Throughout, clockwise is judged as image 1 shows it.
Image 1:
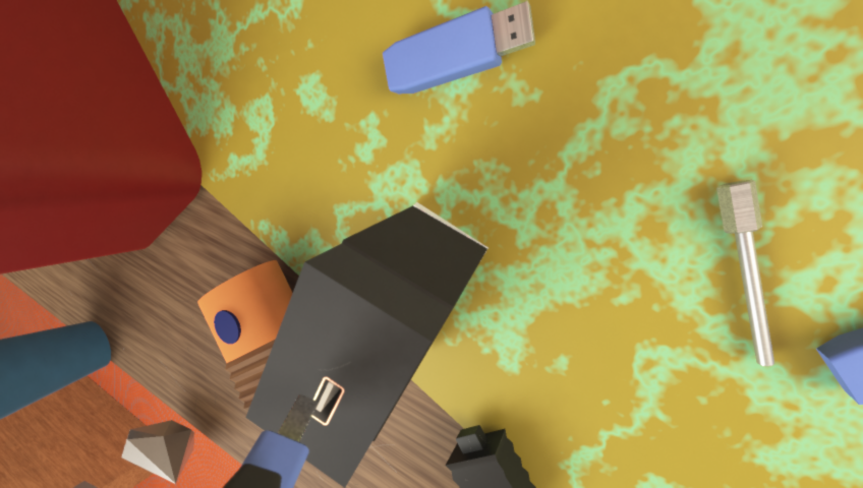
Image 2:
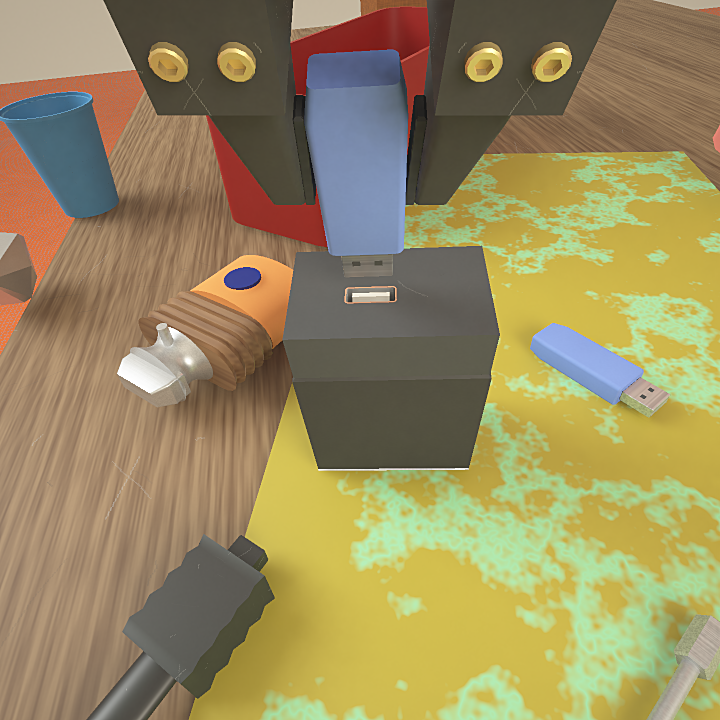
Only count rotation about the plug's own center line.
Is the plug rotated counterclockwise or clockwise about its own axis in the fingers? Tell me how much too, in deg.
0 degrees

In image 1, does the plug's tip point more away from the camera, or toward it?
away
